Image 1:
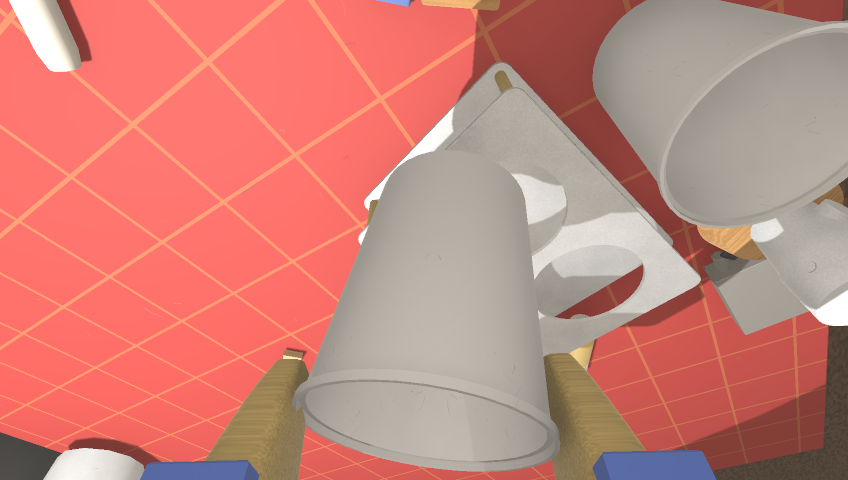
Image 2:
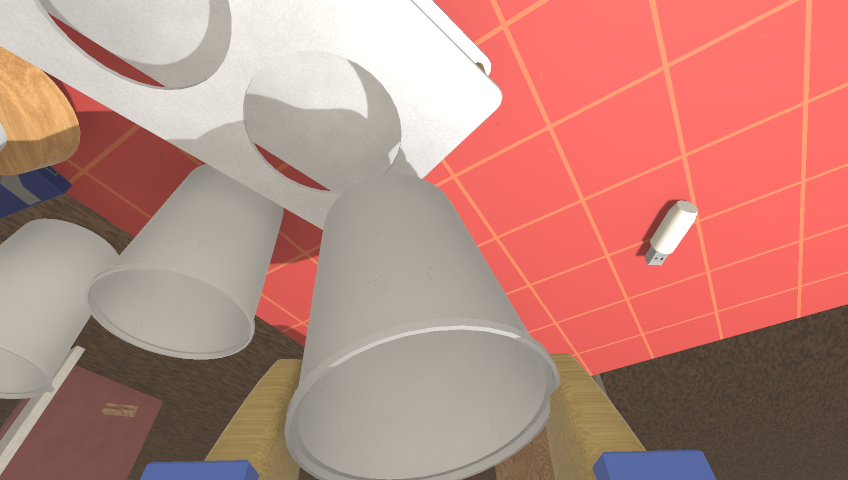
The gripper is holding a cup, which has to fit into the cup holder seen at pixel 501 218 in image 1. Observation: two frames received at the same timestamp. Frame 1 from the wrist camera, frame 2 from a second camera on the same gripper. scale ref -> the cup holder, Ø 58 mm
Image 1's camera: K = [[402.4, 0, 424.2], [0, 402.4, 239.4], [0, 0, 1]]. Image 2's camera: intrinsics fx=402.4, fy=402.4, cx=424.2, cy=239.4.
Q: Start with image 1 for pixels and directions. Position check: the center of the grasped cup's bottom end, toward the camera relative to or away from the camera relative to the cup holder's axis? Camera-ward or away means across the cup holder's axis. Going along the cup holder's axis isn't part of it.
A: Toward
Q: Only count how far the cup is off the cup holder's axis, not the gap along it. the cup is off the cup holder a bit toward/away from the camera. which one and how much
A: toward, 32 mm
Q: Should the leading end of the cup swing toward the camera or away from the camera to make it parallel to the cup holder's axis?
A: Away
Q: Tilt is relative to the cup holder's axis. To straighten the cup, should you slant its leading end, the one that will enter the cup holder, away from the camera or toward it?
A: away
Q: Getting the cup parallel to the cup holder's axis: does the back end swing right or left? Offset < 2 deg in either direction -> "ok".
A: Right
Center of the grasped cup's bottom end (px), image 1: (452, 209)
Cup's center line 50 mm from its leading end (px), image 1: (434, 338)
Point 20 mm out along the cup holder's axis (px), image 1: (509, 248)
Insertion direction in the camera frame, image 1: [-0.02, -0.64, 0.76]
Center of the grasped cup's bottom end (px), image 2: (392, 235)
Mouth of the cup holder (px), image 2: (324, 131)
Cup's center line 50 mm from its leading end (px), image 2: (412, 338)
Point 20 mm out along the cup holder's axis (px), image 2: (314, 160)
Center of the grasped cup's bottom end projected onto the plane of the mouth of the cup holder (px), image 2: (395, 188)
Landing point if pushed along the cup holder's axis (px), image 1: (447, 166)
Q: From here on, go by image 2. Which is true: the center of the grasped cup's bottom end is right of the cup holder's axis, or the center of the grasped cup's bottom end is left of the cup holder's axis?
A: Right
